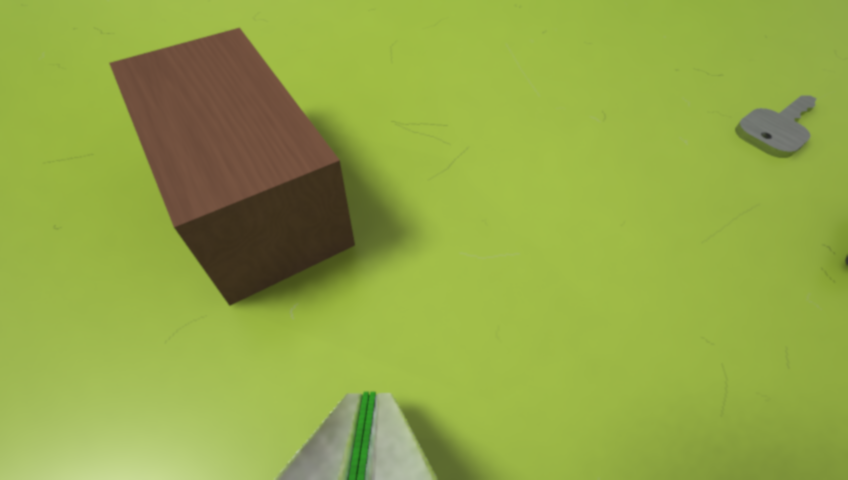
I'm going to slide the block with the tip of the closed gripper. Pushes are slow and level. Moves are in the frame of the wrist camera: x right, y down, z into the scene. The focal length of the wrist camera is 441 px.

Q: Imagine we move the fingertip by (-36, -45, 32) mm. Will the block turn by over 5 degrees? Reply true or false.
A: false
